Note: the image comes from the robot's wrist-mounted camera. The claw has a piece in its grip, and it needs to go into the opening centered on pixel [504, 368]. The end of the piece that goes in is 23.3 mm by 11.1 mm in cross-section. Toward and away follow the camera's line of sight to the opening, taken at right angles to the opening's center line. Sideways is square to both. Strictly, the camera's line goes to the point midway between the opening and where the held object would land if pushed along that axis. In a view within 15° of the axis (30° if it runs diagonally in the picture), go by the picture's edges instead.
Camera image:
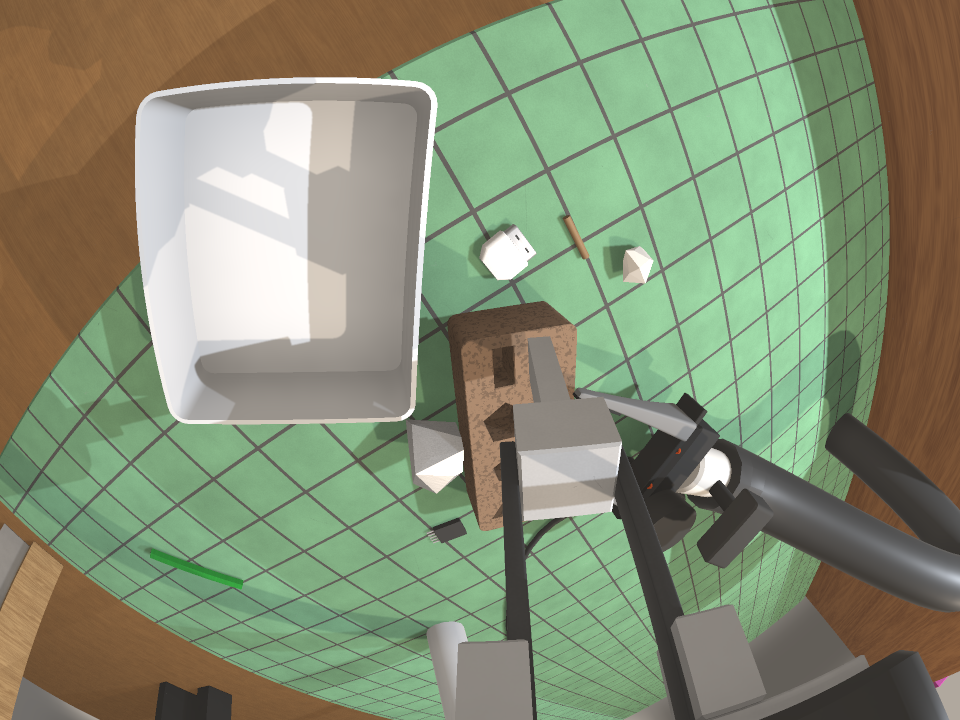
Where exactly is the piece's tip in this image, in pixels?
[539, 358]
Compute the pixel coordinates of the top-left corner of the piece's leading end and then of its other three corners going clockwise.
[527, 337], [550, 336], [550, 377], [529, 379]
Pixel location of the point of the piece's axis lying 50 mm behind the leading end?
[553, 416]
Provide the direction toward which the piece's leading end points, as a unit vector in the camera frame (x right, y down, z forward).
[0.01, -0.47, 0.88]
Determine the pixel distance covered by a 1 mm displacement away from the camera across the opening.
1.6
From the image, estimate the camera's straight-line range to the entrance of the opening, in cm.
22.5 cm
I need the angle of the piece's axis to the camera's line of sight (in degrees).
29°
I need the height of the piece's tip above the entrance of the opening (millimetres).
14 mm
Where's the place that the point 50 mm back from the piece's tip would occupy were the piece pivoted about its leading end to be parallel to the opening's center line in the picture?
[584, 412]
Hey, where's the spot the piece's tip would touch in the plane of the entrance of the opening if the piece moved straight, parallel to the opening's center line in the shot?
[529, 346]
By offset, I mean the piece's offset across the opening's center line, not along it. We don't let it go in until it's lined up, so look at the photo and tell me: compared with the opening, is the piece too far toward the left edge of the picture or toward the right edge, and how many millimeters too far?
Toward the right edge, 18 mm
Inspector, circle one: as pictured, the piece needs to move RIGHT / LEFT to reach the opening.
Left
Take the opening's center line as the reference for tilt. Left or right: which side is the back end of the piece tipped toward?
Left
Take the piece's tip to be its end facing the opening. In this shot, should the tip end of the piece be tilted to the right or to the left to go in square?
It should be tilted to the left.
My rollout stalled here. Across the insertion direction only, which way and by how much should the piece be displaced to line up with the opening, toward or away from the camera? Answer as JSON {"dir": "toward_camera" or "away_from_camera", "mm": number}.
{"dir": "away_from_camera", "mm": 1}
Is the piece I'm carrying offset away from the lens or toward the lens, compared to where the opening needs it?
It's offset toward the lens.
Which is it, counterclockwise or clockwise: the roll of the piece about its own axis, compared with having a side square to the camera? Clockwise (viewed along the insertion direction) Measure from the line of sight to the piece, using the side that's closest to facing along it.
clockwise
